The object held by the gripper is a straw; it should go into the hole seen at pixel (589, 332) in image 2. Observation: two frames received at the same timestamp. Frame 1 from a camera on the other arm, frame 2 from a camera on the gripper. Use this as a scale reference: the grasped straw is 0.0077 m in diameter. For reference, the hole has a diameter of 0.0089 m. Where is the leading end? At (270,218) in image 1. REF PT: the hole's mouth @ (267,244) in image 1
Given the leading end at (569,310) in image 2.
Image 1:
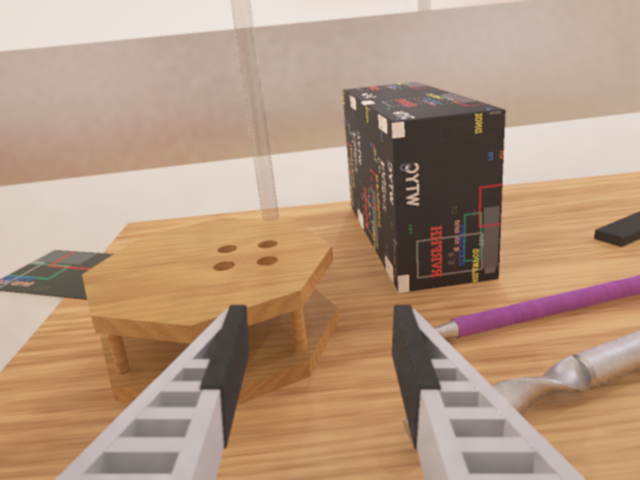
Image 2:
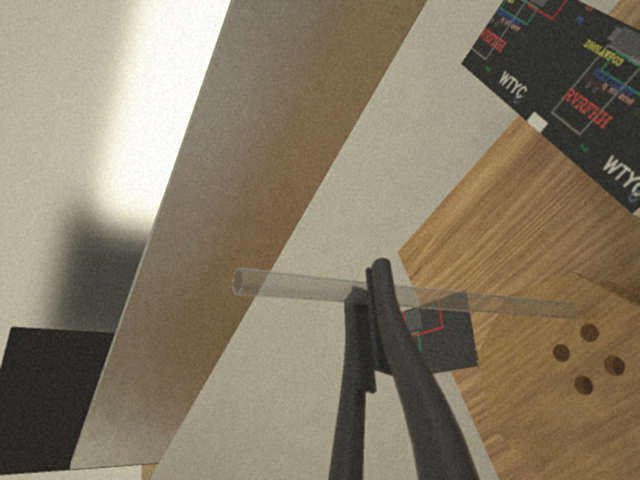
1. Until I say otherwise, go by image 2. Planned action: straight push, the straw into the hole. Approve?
No. Swing the straw's rear end 2.1° toward the top of the picture, pivoting on its leading end. Shift the straw 9 mm toward the bottom of the picture and 5 mm toward the viewer. Then guide it straight in.
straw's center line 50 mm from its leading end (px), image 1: (255,106)
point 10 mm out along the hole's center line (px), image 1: (264,222)
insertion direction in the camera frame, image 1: [0.09, 0.93, 0.36]
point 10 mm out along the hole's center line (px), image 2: (577,331)
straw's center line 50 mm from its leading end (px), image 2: (504,305)
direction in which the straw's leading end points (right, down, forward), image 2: [0.84, 0.13, 0.52]
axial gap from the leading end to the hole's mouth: 8 mm
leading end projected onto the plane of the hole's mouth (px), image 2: (579,312)
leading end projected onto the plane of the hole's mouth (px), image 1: (272,234)
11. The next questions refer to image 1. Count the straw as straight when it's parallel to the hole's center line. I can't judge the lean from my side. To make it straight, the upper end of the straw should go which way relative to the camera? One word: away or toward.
away
